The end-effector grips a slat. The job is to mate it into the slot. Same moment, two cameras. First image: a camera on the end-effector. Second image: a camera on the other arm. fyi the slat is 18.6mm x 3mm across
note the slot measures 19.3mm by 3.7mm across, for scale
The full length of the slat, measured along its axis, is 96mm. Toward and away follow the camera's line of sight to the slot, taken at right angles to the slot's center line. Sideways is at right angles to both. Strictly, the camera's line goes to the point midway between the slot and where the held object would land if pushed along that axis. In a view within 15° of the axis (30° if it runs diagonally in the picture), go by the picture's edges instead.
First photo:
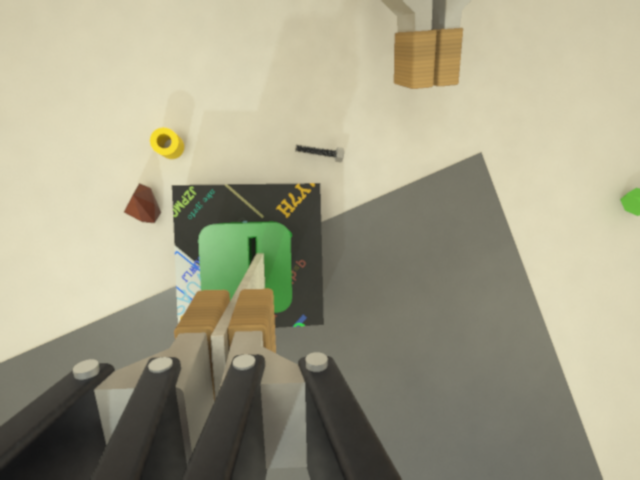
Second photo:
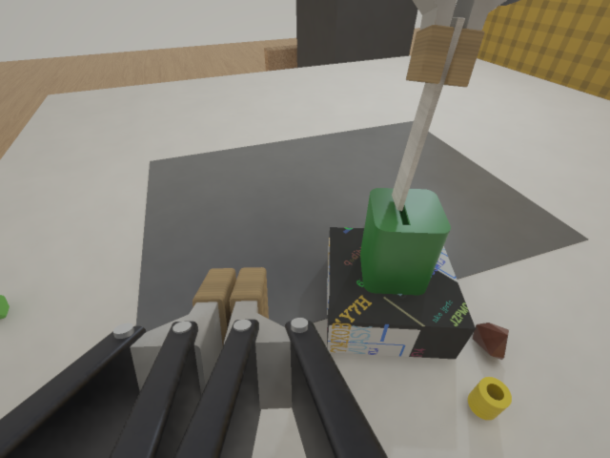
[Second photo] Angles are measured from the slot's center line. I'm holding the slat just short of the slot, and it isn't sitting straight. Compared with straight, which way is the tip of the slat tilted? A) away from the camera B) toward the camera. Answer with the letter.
B
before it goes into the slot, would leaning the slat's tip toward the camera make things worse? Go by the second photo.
yes
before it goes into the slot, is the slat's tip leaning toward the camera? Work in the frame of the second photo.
yes
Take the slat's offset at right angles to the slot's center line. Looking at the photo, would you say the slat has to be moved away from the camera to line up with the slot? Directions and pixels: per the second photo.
No
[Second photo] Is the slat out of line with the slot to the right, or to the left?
left
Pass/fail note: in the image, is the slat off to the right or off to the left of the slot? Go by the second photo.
Off to the left
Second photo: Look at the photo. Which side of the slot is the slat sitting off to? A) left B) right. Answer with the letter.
A
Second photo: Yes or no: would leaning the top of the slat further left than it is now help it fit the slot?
yes
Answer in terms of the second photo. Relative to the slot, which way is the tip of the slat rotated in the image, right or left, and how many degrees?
Left, 4 degrees
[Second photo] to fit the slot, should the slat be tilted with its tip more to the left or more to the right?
right
